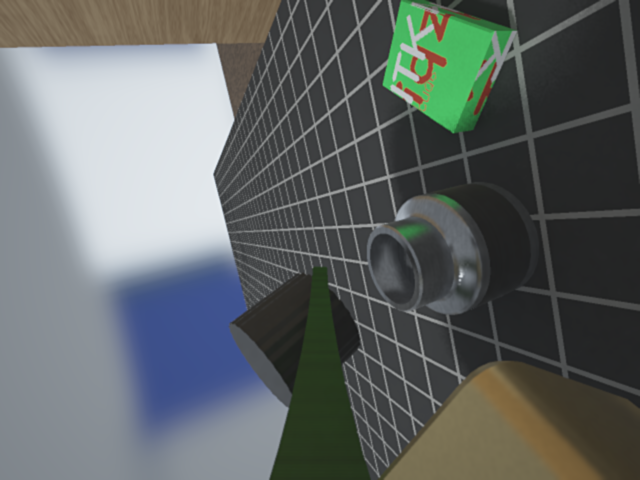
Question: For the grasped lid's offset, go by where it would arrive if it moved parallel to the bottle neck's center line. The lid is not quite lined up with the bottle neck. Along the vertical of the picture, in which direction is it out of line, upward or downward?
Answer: Downward
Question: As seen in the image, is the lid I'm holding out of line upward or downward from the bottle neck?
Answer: downward
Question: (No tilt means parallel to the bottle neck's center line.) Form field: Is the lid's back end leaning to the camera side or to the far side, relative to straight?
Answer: The back end leans 7° to the camera side.
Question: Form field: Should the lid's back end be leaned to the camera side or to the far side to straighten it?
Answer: The back end should be leaned 7° to the far side.
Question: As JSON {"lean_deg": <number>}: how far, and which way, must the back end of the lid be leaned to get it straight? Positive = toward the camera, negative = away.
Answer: {"lean_deg": -7}
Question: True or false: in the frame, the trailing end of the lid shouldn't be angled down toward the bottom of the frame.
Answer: True
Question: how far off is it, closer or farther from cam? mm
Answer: farther, 21.7 mm
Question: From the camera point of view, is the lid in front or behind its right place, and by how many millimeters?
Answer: Behind, 21.7 mm
